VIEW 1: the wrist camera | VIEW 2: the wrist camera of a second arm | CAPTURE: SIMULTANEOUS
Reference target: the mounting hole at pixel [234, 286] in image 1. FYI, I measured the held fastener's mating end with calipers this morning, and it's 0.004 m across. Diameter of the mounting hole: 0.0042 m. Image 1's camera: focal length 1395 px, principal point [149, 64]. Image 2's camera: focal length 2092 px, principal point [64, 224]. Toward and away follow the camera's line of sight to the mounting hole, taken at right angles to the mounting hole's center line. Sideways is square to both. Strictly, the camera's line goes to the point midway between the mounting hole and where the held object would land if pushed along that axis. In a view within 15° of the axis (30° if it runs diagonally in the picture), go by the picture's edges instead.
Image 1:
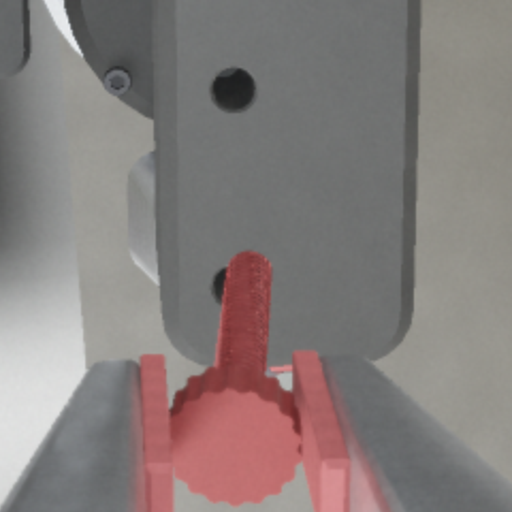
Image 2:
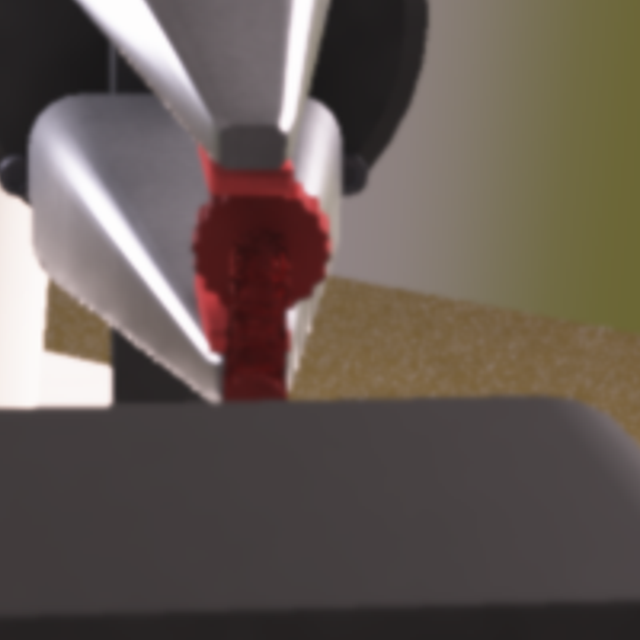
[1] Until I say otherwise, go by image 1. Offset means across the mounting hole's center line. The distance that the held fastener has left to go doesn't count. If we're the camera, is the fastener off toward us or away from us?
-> toward us
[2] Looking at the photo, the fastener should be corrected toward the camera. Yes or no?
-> No
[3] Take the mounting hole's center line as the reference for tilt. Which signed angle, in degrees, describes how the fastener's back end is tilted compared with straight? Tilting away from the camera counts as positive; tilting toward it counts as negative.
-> +7°
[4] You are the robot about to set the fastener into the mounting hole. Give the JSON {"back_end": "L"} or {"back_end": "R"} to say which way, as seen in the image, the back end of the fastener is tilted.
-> {"back_end": "L"}
